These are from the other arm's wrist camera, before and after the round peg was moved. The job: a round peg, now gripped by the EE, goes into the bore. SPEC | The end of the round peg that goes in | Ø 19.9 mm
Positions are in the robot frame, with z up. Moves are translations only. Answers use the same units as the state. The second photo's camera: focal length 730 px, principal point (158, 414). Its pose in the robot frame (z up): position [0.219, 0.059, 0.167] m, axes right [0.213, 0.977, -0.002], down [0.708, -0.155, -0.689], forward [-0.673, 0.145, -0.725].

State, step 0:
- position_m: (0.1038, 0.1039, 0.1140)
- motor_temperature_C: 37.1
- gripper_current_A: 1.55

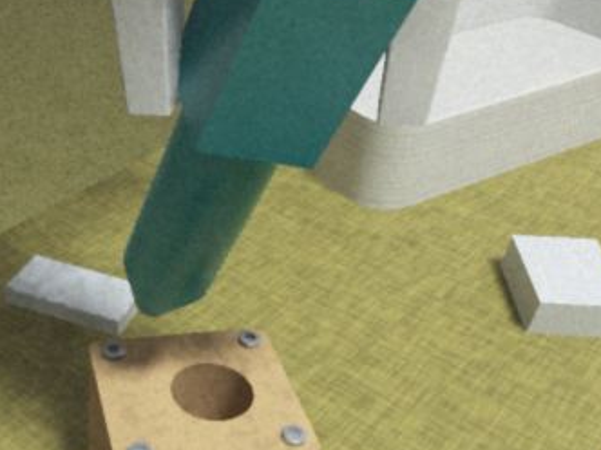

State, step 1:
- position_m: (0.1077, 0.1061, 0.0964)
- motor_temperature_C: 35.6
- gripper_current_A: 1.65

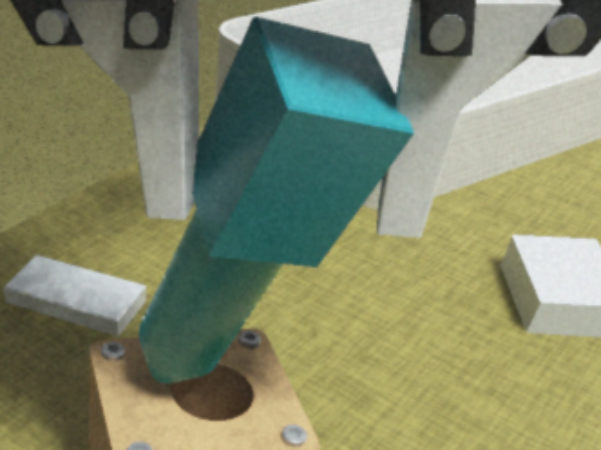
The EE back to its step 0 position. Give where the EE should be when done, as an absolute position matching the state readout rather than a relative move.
(0.1038, 0.1039, 0.1140)

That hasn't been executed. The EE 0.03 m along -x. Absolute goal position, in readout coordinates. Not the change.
(0.0777, 0.1061, 0.0964)
